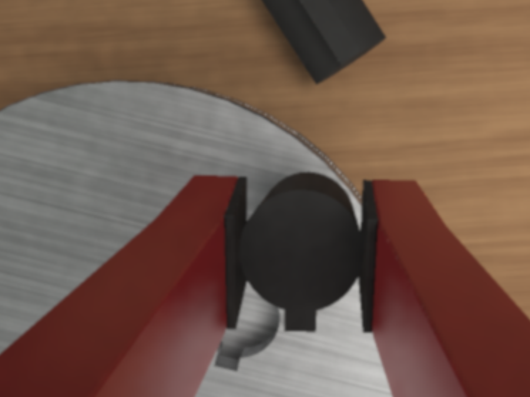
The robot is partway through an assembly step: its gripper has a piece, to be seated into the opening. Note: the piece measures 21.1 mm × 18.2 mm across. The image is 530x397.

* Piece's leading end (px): (307, 218)
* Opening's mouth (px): (237, 317)
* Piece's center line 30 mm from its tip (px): (302, 244)
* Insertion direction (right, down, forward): [0.05, -0.15, 0.99]
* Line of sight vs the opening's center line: 18 degrees
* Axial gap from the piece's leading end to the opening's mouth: 15.9 mm
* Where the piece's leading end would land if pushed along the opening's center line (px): (312, 207)

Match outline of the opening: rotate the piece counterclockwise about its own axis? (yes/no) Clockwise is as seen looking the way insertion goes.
No

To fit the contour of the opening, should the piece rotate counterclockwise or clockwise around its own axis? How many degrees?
Clockwise, 12 degrees

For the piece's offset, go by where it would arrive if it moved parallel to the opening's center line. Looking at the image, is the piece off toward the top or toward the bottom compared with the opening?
It's off toward the top of the image.

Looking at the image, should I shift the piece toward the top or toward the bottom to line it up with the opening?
Shift it toward the bottom of the image.

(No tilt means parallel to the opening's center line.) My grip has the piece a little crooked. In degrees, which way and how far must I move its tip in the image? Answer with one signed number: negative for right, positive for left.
-2°

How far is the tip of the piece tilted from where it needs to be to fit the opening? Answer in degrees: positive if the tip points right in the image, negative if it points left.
-2°

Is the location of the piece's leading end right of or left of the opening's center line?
Right

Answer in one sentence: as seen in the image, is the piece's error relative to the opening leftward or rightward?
Its error is rightward.

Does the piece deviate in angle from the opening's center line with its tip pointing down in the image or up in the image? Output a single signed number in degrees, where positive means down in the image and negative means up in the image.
1

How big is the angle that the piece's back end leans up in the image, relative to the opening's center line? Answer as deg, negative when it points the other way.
1
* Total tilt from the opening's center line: 2 degrees
